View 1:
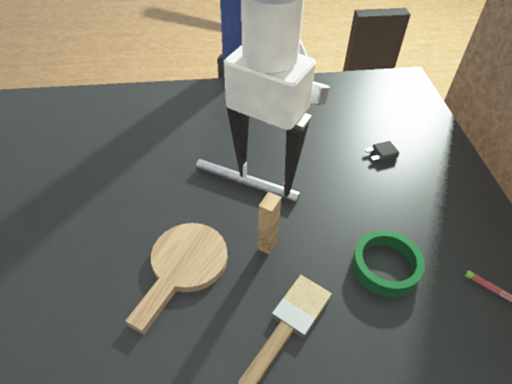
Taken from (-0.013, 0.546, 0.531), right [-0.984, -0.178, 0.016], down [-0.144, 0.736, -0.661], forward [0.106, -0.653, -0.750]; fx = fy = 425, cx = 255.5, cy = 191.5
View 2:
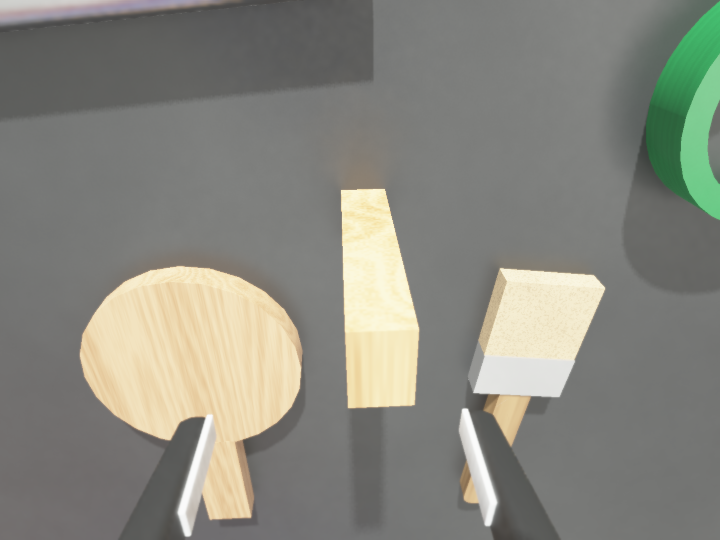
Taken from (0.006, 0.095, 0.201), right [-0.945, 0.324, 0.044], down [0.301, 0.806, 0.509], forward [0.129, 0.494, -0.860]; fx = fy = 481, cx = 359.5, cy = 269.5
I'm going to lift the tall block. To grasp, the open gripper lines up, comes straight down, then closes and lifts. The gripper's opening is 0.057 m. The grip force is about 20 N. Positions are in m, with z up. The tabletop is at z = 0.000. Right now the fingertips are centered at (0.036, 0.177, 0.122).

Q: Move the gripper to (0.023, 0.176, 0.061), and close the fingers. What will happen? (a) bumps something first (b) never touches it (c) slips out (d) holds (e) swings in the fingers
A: d
